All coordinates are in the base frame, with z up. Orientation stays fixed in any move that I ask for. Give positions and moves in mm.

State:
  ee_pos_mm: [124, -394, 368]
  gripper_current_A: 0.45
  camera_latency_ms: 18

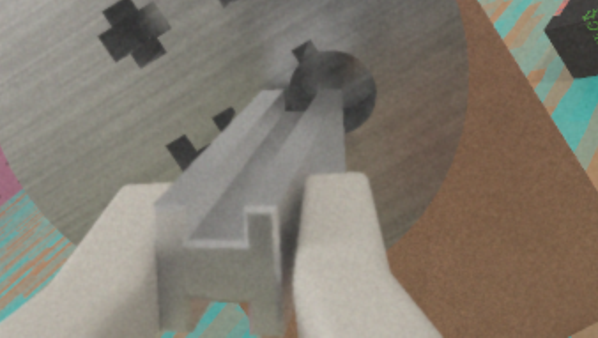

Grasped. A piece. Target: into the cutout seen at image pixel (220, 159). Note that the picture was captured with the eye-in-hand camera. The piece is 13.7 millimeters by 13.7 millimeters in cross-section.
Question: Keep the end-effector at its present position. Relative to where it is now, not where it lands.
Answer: [0, 0, 0]
